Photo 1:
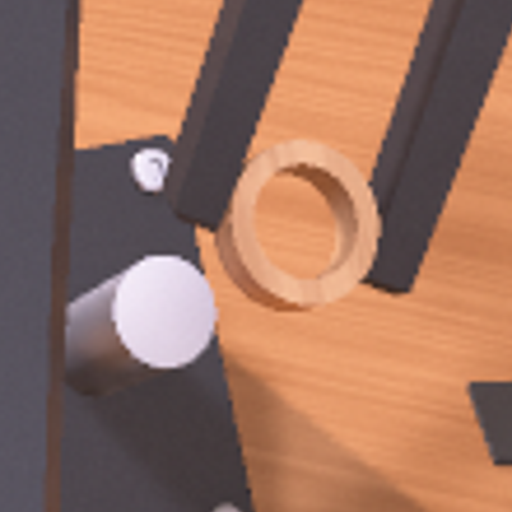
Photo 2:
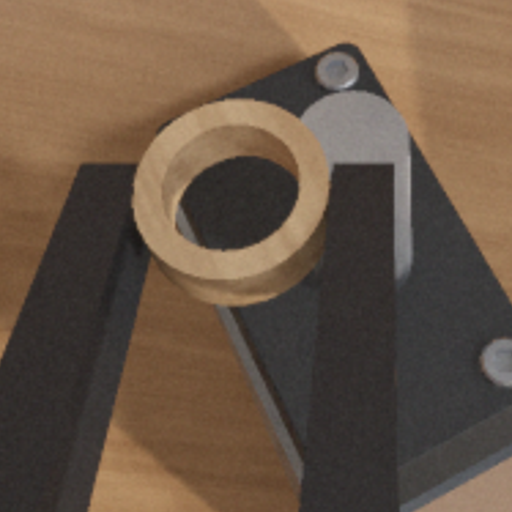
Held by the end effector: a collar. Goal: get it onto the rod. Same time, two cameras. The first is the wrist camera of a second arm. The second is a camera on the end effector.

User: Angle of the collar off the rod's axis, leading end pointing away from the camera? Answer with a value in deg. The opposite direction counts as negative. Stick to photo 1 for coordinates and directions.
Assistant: -1
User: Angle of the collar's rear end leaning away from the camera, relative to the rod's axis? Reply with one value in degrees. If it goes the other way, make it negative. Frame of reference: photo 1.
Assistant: 1
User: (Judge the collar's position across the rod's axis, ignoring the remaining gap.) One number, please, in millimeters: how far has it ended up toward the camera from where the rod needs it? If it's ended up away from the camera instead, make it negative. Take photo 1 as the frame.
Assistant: -17.7 mm
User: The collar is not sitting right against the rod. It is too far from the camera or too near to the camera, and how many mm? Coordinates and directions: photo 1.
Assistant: Too far from the camera, by 17.7 mm.
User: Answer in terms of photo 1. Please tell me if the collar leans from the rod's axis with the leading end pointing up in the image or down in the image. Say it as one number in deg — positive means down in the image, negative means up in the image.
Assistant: -1
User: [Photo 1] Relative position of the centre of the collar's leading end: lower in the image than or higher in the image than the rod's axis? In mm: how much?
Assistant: Higher, 2.1 mm
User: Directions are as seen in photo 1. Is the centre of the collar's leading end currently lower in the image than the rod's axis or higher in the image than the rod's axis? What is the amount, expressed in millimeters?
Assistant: Higher, 2.1 mm
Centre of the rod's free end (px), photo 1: (165, 310)
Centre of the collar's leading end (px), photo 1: (285, 230)
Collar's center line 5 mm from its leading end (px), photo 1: (298, 224)
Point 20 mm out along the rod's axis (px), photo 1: (208, 288)
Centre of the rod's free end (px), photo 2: (351, 142)
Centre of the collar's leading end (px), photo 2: (241, 215)
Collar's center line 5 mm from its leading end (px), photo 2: (234, 196)
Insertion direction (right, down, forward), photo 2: [0.00, 0.56, 0.83]
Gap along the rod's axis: 8.1 mm
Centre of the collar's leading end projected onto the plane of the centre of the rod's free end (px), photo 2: (248, 244)
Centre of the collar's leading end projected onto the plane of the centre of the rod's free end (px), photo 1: (266, 240)
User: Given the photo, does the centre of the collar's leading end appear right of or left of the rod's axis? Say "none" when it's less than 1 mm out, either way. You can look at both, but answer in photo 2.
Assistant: Left
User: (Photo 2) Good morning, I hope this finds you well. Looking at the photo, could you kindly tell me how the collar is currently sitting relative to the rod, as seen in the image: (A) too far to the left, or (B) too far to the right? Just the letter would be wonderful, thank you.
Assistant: A
